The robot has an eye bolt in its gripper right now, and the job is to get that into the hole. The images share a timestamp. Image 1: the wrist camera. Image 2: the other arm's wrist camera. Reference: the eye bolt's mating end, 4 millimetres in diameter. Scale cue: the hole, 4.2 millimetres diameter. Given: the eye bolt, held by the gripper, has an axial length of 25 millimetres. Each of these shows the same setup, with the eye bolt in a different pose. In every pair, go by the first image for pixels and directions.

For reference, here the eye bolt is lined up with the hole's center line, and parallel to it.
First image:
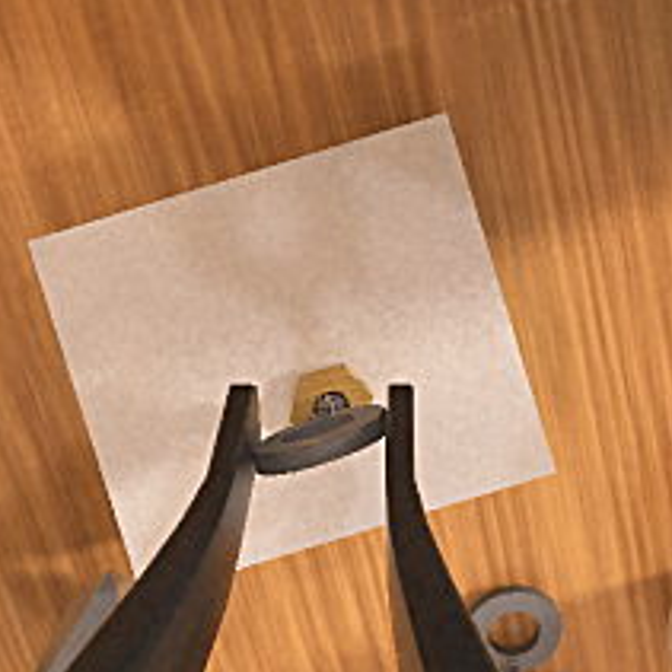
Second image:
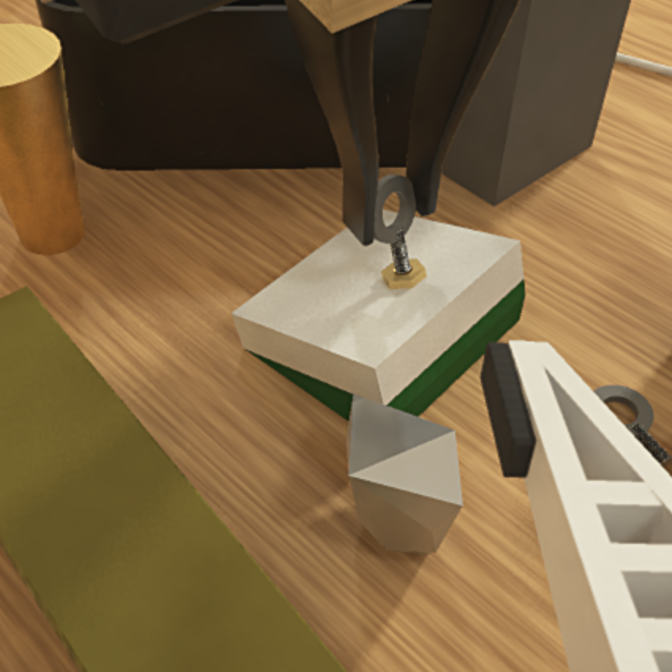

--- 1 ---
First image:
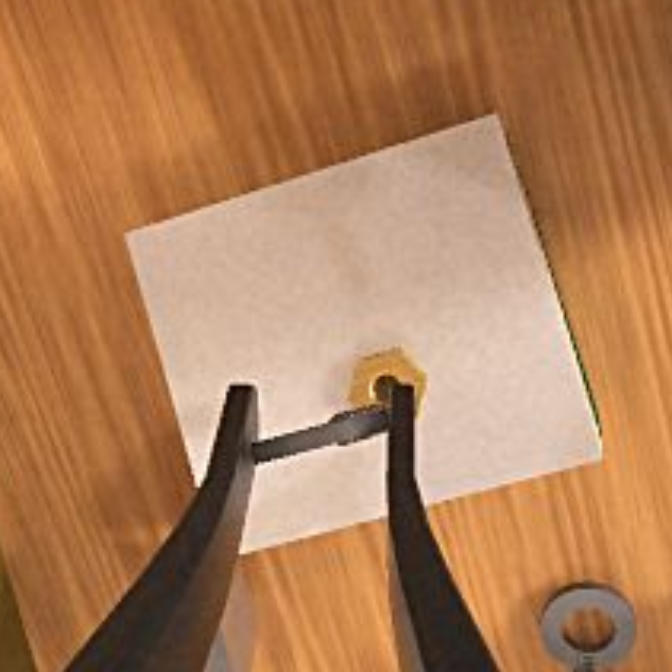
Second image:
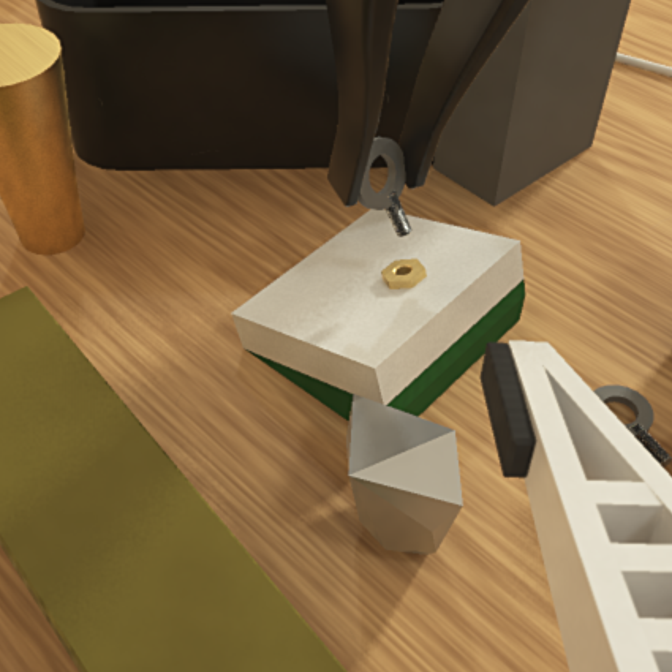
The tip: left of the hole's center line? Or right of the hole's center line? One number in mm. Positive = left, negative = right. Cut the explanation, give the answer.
-1.2

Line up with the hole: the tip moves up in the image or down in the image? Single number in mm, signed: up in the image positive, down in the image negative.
2.2

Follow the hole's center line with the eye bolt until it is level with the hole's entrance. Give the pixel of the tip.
(395, 405)

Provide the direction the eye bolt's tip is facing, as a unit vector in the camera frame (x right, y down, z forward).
[0.36, 0.04, 0.93]
